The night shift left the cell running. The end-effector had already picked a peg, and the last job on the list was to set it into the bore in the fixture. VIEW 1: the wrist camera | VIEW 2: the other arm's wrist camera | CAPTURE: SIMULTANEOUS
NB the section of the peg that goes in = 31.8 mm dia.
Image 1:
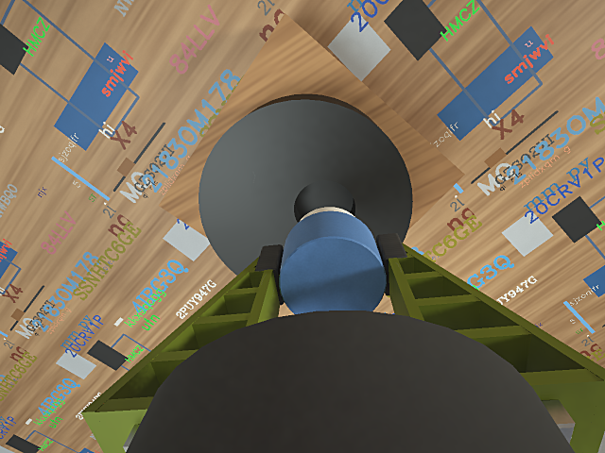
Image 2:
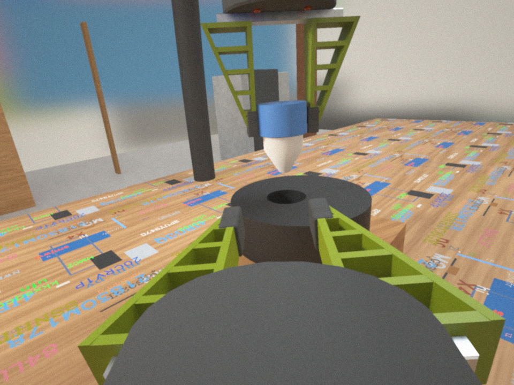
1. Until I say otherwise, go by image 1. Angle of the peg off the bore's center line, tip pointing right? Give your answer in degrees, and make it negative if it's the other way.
-0.7

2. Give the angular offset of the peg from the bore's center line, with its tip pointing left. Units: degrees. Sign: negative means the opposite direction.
0.7

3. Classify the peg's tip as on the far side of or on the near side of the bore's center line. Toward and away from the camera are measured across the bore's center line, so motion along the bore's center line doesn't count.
Near side

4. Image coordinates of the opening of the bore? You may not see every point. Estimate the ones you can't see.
(324, 209)

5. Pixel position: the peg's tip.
(327, 222)

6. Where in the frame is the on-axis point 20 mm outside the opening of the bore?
(325, 224)

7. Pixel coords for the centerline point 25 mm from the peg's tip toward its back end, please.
(329, 246)

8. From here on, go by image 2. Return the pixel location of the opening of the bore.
(286, 196)

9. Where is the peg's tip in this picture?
(284, 171)

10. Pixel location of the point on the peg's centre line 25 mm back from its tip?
(283, 141)

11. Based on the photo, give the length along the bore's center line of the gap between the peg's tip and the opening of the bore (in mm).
23.9 mm

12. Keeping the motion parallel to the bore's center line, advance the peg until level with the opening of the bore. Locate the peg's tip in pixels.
(285, 197)

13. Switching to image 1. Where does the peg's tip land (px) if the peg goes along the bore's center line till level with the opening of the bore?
(326, 205)

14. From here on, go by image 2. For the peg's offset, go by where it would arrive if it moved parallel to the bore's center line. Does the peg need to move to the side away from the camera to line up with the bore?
Yes

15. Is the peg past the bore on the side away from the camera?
No

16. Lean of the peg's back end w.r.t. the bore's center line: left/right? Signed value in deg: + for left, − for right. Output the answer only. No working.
0.7
